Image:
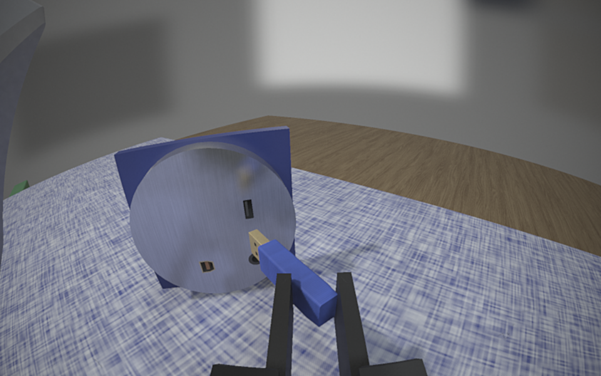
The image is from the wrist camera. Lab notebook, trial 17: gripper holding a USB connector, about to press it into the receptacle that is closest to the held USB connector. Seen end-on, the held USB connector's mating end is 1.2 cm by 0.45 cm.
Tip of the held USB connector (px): (254, 240)
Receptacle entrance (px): (248, 209)
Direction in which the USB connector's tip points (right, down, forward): [-0.61, -0.35, 0.70]
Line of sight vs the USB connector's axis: 44°
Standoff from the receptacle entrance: 34 mm
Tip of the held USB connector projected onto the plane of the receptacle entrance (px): (247, 206)
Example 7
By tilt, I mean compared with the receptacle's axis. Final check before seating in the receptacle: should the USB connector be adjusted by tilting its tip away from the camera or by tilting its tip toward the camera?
It should be adjusted by tilting its tip 3° away from the camera.
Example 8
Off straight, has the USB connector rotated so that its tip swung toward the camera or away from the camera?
Toward the camera
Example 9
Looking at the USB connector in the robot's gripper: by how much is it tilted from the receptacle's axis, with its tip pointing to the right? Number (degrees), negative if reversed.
-22
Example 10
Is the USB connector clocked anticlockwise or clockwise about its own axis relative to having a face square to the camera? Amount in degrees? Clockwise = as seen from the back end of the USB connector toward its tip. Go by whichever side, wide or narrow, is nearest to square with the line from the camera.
Clockwise, 29°
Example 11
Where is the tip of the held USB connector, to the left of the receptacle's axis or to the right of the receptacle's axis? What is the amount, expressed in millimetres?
Left, 1 mm
